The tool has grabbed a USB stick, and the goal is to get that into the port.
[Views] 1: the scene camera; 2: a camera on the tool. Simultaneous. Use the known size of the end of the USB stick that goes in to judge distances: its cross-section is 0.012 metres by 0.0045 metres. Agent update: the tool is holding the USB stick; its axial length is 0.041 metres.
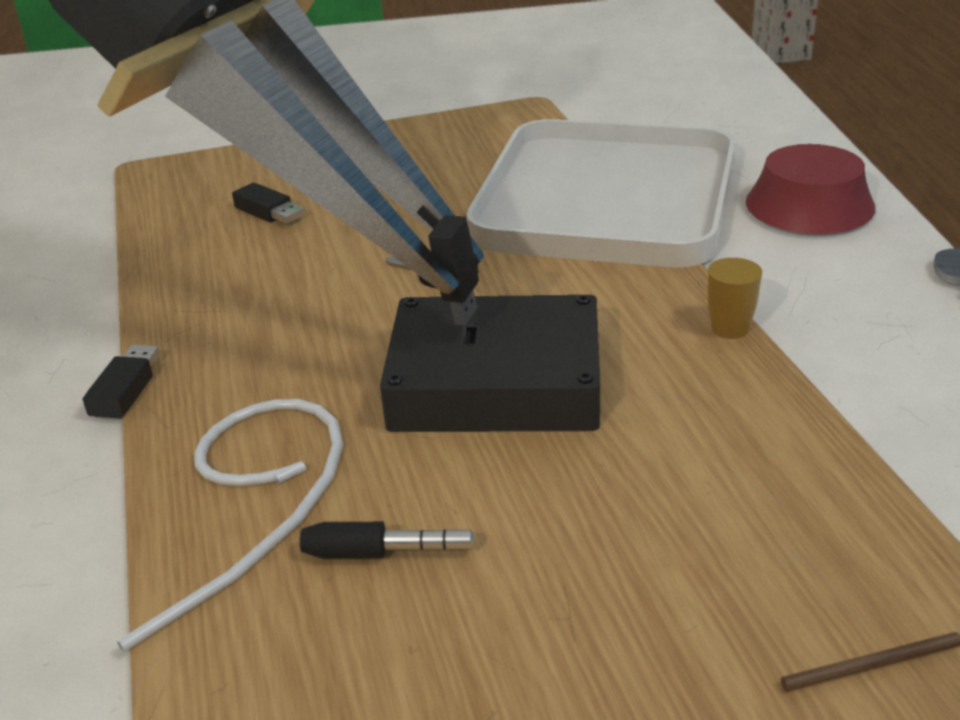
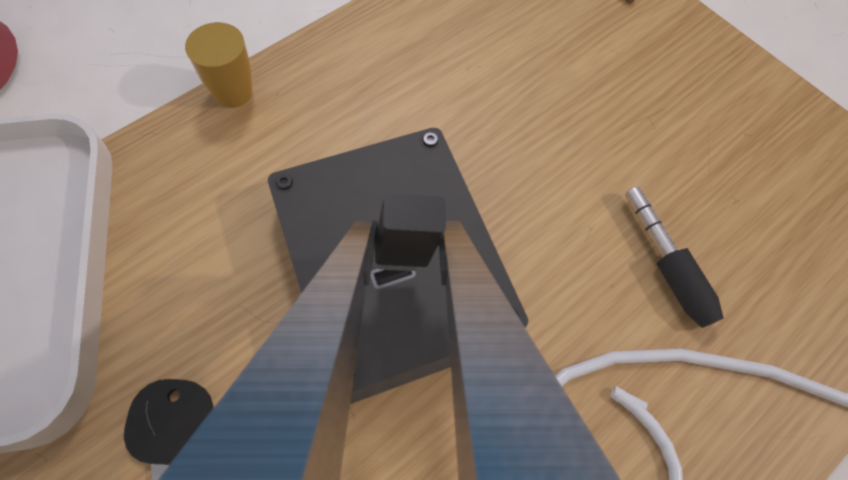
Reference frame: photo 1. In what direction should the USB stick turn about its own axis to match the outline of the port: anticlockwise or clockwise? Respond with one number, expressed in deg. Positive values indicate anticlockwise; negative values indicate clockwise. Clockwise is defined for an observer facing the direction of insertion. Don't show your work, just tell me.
+20
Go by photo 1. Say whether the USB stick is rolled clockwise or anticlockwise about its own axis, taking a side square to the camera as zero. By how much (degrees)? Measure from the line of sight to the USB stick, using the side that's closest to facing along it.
31° clockwise
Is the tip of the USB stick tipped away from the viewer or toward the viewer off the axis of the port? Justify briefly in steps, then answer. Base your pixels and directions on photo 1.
If it were straight, the USB stick would be seen about 58° from end-on
It's seen about 55° from end-on
Its back end leans 58 - 55 = 3° toward the viewer, so its tip points away from the viewer
=> away
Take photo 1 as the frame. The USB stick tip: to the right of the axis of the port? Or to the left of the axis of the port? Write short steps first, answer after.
Tip at [466, 316], port at [470, 335]
Gap along the axis ≈ 9.9 mm
Pushed straight in, it lands at [467, 337]
Its miss has a component of 2.6 px to the left
Scale that way ≈ 2.54 px/mm
Offset = 2.6 / 2.54 = 1.0 mm
=> left
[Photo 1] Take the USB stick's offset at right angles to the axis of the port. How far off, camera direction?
1.2 mm too close to the camera.
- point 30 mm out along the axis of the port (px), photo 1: [465, 269]
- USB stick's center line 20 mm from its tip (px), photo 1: [457, 273]
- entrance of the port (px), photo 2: [392, 273]
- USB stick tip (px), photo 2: [397, 263]
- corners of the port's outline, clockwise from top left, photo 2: [372, 273], [407, 261], [412, 274], [377, 286]
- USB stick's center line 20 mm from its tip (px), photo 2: [405, 241]
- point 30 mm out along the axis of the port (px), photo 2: [392, 235]
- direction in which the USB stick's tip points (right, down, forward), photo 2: [-0.14, 0.35, 0.93]
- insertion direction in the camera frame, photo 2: [-0.04, 0.42, 0.91]
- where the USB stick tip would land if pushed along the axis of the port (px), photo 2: [397, 275]
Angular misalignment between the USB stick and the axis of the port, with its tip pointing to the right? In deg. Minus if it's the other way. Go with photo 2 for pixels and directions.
-6
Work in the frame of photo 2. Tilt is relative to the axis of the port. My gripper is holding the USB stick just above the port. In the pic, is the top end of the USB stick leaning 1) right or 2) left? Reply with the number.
1
